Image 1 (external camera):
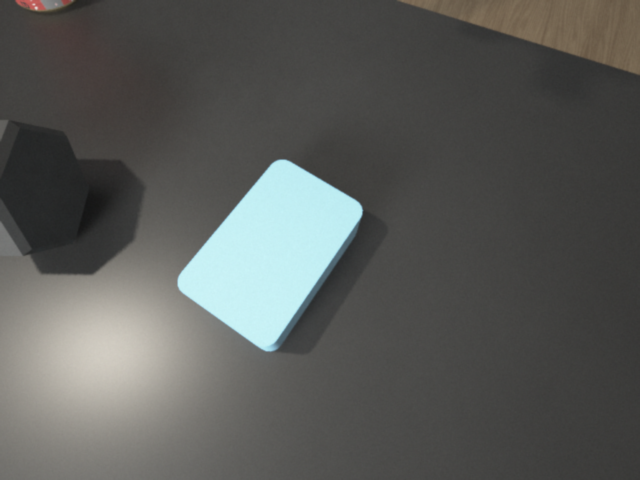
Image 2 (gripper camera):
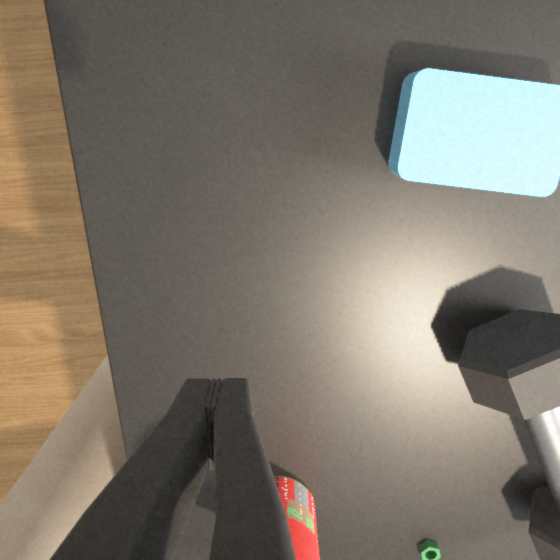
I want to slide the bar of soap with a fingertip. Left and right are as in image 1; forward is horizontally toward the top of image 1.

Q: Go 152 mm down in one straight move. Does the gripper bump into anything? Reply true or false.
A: false
